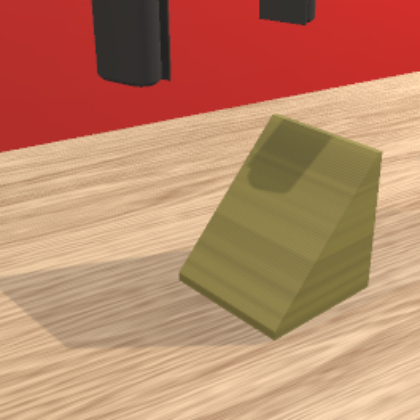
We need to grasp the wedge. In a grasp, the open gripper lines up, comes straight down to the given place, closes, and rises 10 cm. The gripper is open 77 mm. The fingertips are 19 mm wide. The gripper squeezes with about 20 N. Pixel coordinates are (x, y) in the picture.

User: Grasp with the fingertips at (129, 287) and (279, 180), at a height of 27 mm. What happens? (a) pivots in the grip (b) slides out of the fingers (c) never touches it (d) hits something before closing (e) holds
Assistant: d
